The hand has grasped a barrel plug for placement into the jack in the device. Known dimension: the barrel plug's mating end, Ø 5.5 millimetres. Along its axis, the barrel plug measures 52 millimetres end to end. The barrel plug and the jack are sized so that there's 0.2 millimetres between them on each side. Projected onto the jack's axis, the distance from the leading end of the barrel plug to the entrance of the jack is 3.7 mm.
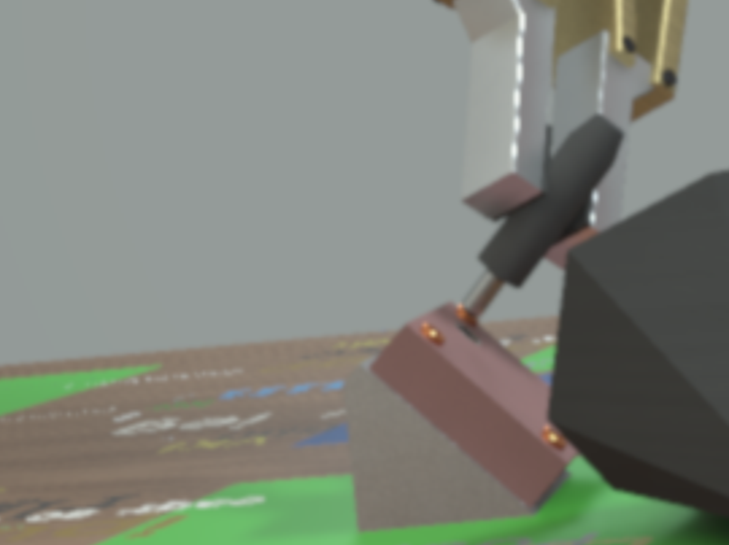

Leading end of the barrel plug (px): (469, 312)
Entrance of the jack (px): (467, 333)
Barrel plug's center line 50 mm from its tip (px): (604, 131)
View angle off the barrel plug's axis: 79°
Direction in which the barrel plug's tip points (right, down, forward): [-0.60, 0.80, 0.03]
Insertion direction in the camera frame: [-0.64, 0.77, 0.02]
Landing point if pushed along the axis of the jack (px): (458, 324)
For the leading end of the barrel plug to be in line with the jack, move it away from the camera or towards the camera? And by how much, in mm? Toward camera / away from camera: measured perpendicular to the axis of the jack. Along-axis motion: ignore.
Hard to tell from this view: somewhere between 8.0 mm towards and 6.0 mm away. I'd look again from closer, or from another side.
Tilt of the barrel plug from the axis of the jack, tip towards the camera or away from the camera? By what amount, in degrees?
Away, 1°
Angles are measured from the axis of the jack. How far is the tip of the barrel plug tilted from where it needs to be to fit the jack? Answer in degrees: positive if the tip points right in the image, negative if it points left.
+3°
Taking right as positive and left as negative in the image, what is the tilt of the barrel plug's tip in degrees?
3°
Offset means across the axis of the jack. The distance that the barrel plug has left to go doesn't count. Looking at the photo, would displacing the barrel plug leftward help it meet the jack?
No
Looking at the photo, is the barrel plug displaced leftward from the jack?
Yes
